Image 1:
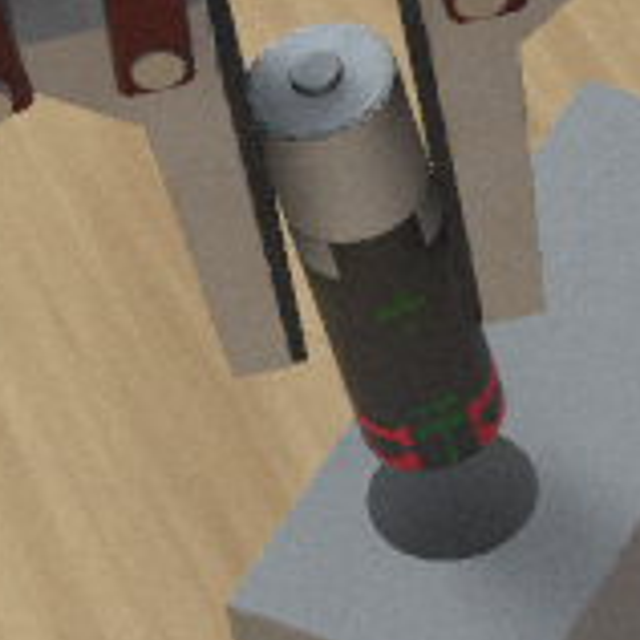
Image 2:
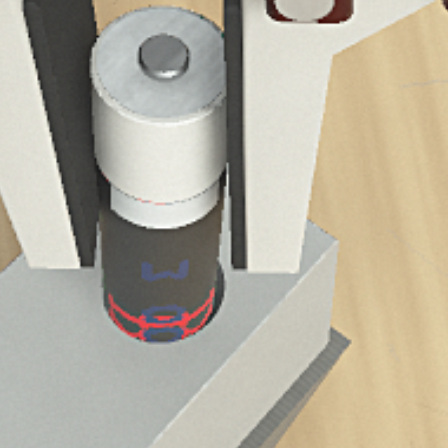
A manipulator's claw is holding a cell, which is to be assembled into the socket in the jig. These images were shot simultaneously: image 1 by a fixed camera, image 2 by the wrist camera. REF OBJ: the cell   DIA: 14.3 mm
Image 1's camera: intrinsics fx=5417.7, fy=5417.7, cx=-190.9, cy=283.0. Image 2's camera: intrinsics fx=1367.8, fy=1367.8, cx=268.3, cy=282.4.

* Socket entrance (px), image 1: (452, 493)
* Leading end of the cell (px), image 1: (433, 415)
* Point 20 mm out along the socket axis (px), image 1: (424, 362)
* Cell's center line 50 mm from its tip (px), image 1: (318, 78)
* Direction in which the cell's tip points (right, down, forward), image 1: [0.29, 0.63, 0.72]
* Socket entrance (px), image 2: (163, 285)
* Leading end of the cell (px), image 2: (159, 294)
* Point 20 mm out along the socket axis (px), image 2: (152, 212)
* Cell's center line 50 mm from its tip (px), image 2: (163, 61)
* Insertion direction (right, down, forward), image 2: [0.00, 0.45, 0.89]
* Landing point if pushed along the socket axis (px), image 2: (162, 316)
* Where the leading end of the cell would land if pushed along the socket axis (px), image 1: (442, 458)
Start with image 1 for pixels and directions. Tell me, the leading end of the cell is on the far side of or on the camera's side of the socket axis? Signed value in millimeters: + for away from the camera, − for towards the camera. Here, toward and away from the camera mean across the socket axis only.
4.6
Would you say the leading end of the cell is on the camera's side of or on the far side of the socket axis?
Far side
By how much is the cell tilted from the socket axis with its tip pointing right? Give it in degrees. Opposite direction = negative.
4
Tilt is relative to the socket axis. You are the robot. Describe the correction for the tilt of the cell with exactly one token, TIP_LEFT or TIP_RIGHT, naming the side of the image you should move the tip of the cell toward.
TIP_LEFT
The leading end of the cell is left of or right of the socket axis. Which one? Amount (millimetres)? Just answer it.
Left, 0.2 mm
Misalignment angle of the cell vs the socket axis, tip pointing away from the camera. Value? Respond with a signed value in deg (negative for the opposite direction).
1
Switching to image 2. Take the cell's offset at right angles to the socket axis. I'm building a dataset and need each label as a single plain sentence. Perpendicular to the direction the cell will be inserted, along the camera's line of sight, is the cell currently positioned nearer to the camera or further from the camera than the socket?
It is positioned nearer to the camera.
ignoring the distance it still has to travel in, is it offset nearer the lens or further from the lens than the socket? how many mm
nearer the lens, 4.5 mm
